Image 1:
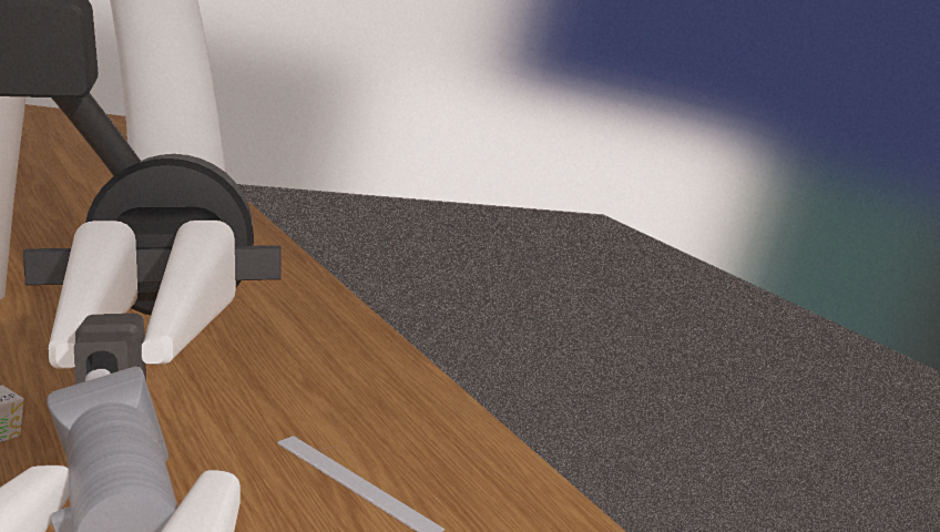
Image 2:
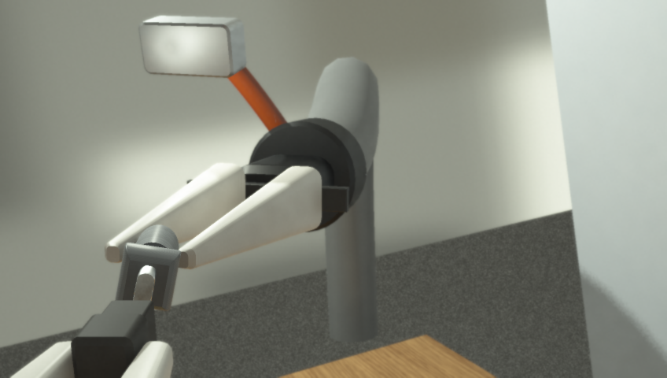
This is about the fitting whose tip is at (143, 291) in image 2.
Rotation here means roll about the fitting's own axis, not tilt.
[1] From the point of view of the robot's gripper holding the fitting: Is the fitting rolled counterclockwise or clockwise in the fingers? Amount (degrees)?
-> Counterclockwise, 11°
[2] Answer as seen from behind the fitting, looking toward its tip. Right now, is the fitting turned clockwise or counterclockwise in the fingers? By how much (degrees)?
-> Counterclockwise, 11°
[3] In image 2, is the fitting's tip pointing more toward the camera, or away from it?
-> Toward
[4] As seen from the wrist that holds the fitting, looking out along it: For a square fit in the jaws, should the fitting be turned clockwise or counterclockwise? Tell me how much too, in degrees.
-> Clockwise, 11°
